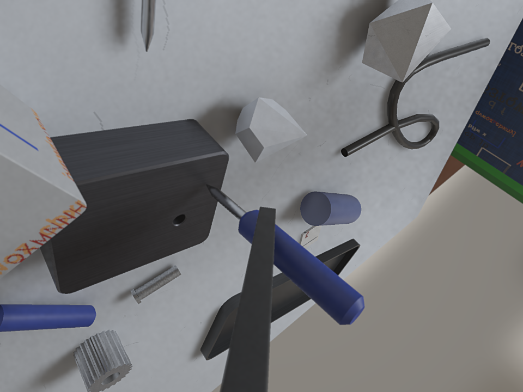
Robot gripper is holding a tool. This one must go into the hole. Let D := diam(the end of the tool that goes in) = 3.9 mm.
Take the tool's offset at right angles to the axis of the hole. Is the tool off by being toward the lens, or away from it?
Toward the lens, 9 mm.
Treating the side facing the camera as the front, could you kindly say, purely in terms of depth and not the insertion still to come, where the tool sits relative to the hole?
In front of it
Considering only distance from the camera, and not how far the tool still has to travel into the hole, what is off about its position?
It is too close to the camera
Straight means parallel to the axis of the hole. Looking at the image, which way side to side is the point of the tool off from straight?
Left
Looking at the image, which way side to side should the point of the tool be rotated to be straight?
Right
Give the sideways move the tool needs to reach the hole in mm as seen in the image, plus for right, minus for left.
-17 mm
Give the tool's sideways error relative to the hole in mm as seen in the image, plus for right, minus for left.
+17 mm
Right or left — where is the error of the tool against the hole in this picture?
Right
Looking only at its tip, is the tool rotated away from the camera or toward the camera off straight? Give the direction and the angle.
Away from the camera, 3°
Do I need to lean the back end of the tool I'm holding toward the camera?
No.
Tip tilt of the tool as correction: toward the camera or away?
As correction, the tip should be tilted 3° toward the camera.
